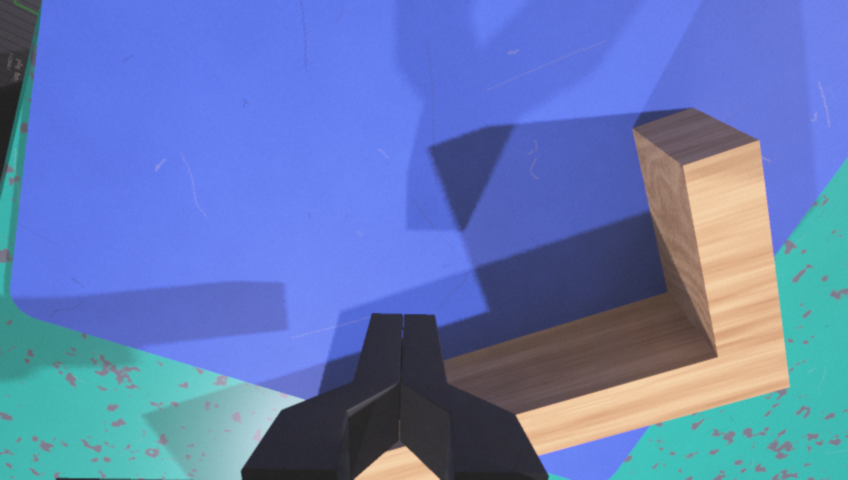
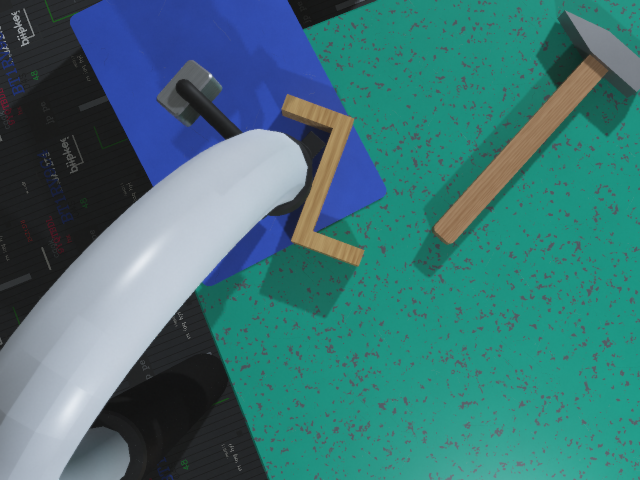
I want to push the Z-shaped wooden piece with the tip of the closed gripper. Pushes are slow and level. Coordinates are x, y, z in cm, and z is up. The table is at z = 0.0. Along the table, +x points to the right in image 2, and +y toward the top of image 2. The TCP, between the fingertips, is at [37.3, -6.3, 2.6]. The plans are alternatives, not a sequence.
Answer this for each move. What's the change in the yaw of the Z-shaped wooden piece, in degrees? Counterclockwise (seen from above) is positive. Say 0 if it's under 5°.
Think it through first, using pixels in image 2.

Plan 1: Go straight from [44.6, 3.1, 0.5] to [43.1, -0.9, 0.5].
Center of mass: [322, 181]
Path: [352, 99] to [337, 139]
Looking along the push, its line passes 0.1 cm right of the center of mass.
That leaves almost no lever to turn it.
Answer: 0

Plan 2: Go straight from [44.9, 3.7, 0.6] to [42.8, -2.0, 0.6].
Center of mass: [322, 181]
Path: [356, 92] to [335, 149]
Looking along the push, its line passes 0.1 cm left of the center of mass.
That leaves almost no lever to turn it.
Answer: 0
